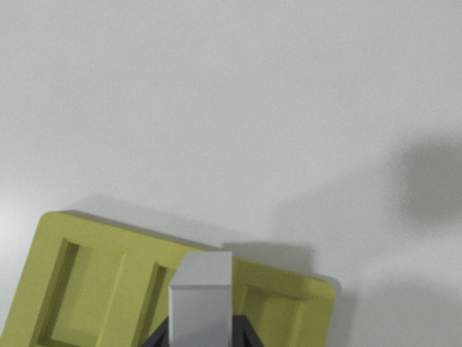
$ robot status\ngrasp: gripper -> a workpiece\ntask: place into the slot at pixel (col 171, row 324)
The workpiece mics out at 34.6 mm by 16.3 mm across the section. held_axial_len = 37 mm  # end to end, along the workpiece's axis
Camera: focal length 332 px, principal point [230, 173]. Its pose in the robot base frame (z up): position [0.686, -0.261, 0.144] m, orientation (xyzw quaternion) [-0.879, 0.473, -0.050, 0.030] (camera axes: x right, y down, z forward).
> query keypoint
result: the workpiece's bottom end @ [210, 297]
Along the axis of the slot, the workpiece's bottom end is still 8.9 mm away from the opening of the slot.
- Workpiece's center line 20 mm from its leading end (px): [206, 322]
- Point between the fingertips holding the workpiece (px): [206, 320]
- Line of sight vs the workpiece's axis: 21.3 deg
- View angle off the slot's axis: 19.4 deg
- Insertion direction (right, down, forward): [-0.06, 0.10, 0.99]
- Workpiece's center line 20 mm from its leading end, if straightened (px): [210, 314]
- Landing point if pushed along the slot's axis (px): [210, 291]
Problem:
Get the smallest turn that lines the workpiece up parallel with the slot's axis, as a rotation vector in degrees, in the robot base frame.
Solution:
[0, 7, 0]
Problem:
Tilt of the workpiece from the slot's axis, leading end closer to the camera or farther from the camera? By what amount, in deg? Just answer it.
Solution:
6.9 deg closer
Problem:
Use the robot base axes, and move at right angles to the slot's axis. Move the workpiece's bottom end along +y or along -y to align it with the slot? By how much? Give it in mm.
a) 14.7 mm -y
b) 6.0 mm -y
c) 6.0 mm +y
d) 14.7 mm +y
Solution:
c
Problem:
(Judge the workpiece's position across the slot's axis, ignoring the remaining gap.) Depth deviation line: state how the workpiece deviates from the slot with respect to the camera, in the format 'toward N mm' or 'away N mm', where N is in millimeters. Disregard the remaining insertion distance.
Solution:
toward 14.9 mm
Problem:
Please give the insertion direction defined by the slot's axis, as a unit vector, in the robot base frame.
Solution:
[0.00, 0.00, -1.00]
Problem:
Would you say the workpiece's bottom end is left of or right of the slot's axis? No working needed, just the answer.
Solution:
Right
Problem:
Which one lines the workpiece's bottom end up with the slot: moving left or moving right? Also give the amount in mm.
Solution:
12.7 mm left
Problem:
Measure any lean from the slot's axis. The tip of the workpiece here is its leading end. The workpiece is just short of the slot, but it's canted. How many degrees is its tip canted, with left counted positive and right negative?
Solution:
-2.6°
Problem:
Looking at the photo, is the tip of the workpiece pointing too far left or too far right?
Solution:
It's pointing too far right.
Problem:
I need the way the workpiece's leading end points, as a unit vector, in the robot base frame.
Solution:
[0.13, 0.00, -0.99]
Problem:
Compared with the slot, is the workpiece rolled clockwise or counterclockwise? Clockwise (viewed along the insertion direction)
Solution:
Counterclockwise
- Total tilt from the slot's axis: 7.4 deg
